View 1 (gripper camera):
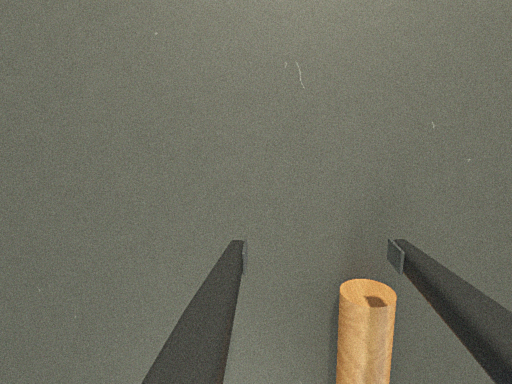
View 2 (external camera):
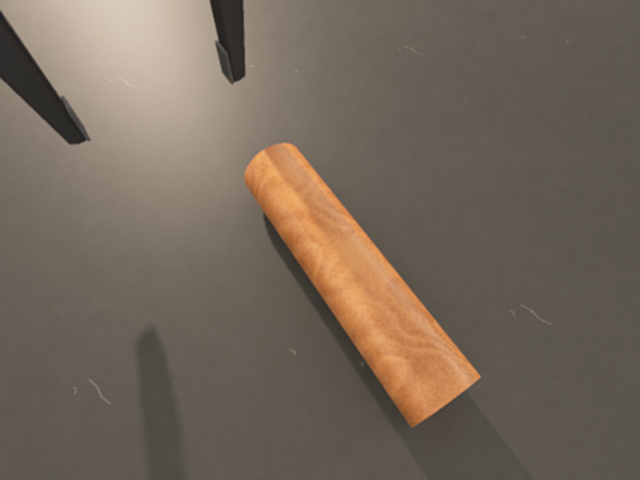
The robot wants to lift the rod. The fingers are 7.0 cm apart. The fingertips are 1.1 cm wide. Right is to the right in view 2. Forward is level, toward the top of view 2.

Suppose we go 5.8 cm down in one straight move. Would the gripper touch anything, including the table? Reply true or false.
true
